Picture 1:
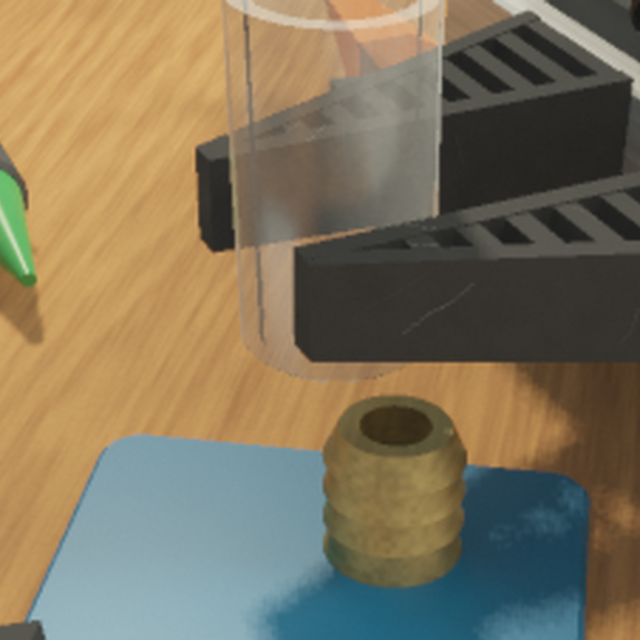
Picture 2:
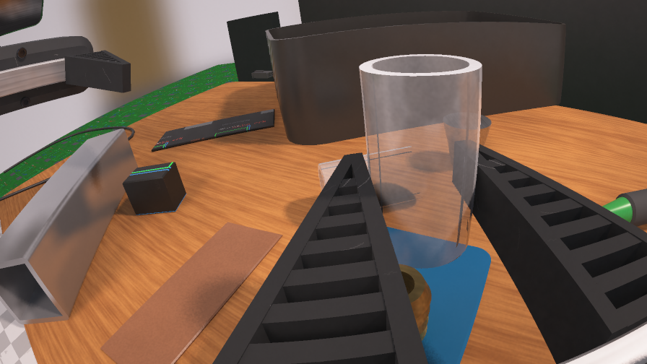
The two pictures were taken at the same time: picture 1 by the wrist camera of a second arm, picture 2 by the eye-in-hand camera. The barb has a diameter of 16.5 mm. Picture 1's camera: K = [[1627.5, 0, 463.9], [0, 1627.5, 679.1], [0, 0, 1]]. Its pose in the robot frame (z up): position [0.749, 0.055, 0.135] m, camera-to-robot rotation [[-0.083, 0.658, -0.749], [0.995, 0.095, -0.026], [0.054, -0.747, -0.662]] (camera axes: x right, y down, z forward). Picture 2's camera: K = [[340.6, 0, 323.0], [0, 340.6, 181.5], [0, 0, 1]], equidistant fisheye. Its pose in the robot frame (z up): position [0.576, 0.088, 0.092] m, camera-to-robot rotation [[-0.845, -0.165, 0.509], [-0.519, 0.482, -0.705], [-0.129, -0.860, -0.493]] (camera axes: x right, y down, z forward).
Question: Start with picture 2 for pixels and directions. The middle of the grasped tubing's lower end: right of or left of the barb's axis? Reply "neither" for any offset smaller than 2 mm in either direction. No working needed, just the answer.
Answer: right
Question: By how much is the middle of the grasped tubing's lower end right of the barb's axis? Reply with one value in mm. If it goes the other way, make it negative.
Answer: 5.0
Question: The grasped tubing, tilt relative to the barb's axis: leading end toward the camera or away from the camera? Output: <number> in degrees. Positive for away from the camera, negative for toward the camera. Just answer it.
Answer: -1
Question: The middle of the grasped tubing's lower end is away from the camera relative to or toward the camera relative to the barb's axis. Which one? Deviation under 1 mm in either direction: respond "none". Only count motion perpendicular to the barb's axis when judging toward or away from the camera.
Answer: away
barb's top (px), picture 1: [396, 425]
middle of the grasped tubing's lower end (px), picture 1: [337, 331]
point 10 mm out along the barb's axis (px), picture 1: [398, 346]
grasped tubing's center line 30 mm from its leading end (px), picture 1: [333, 56]
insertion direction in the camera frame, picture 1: [-0.05, 0.75, 0.66]
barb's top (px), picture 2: [396, 283]
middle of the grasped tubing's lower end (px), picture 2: [420, 235]
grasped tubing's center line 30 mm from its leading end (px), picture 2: [421, 99]
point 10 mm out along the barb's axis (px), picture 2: [396, 250]
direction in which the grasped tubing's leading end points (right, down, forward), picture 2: [0.13, 0.87, 0.48]
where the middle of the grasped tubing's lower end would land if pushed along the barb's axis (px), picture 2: [419, 266]
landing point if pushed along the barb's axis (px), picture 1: [337, 405]
